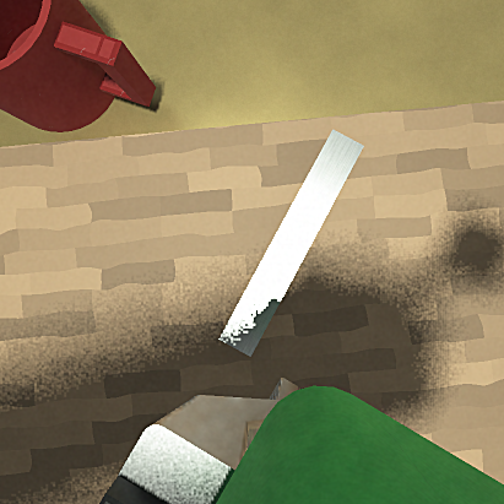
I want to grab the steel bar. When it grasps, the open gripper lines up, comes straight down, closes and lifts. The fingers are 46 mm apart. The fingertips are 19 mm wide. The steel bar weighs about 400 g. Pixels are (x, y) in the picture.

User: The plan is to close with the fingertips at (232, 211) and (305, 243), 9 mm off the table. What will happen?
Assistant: A finger hits the steel bar on the way in.
